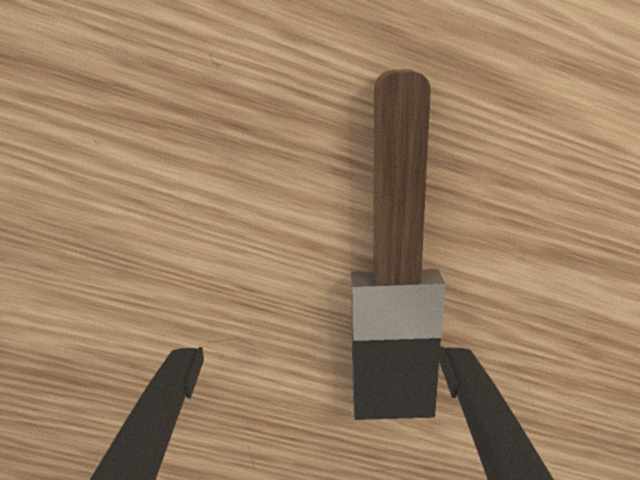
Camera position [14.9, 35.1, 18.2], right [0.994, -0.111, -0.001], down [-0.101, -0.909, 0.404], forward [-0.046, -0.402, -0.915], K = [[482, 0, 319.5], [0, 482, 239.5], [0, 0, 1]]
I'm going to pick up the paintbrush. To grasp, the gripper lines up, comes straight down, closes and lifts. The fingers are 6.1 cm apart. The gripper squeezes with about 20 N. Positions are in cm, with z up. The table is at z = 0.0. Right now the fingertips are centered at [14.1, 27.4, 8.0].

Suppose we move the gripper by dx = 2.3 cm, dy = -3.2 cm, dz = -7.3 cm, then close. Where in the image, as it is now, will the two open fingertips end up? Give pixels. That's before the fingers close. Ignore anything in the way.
[311, 303] and [456, 302]

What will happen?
It's held firmly, and lifts cleanly.
